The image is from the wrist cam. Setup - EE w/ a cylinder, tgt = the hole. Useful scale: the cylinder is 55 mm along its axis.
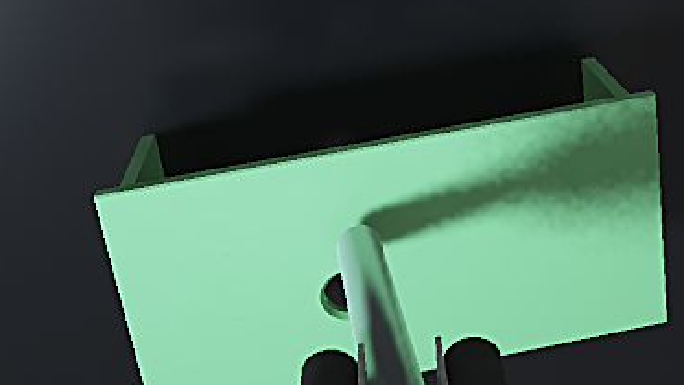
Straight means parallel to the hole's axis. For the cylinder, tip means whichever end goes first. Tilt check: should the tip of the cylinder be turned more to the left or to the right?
right
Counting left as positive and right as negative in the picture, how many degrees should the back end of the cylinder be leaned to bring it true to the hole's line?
4.8°
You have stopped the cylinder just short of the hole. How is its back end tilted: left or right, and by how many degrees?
Right, 4.8°
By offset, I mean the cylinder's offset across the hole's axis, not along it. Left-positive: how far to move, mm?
2.8 mm
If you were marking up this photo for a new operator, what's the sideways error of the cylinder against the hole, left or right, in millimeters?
Right, 2.8 mm
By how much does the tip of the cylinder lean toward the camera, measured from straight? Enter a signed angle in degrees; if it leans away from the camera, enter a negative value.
-4.2°
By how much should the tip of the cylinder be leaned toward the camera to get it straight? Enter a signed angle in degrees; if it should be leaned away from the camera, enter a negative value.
4.2°
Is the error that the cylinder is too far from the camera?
No
